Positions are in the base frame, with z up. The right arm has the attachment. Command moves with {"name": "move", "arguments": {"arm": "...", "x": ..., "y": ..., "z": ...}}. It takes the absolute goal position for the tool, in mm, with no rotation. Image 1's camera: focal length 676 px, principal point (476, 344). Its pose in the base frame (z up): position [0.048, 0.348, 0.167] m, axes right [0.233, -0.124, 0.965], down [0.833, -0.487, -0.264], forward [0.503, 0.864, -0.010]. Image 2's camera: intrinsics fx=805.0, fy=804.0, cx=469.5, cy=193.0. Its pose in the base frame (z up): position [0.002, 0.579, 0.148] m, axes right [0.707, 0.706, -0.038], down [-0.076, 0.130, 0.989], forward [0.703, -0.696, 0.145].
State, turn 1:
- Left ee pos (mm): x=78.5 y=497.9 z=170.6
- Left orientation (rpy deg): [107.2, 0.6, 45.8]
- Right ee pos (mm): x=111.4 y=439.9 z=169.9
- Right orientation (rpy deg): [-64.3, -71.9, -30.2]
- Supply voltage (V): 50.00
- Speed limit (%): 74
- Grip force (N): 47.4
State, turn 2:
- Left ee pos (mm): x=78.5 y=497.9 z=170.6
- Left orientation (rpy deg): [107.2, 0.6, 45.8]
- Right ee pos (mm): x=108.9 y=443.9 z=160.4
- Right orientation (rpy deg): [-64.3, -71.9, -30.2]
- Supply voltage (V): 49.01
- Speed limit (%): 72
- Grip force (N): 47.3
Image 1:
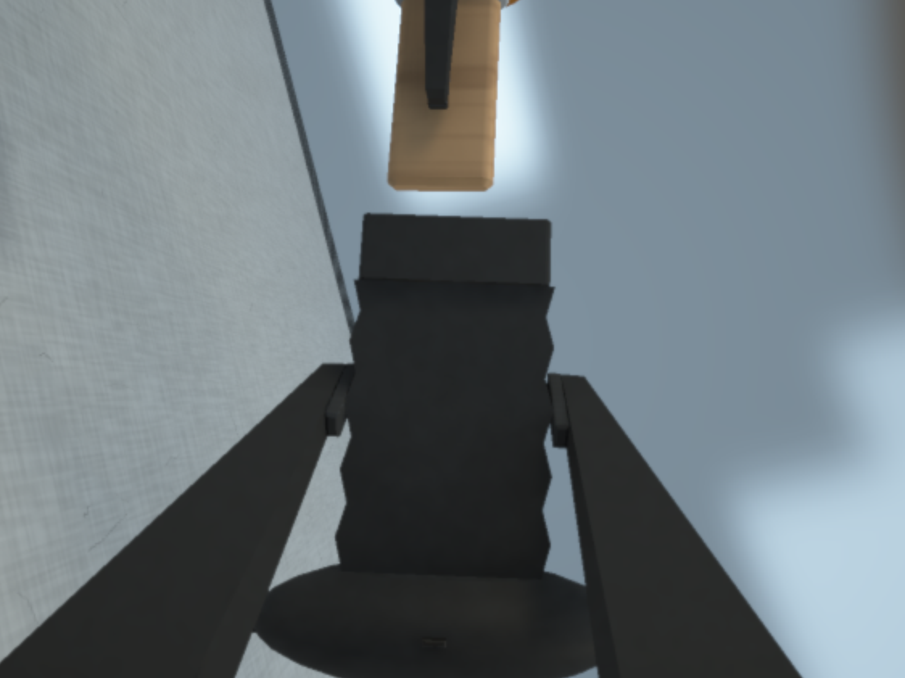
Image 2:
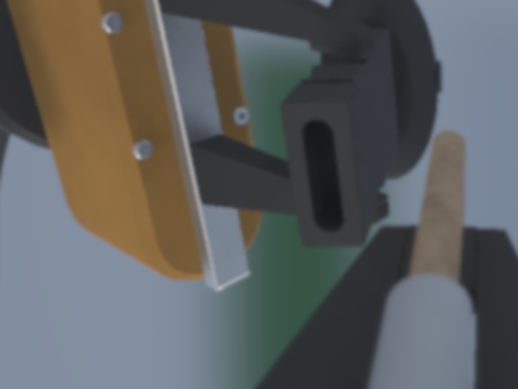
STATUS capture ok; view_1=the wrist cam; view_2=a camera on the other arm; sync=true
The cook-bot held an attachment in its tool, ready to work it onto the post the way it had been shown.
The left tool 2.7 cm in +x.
{"name": "move", "arguments": {"arm": "left", "x": 105.5, "y": 497.9, "z": 170.6}}

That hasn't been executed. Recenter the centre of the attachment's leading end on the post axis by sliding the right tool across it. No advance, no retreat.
{"name": "move", "arguments": {"arm": "right", "x": 124.2, "y": 462.6, "z": 153.4}}
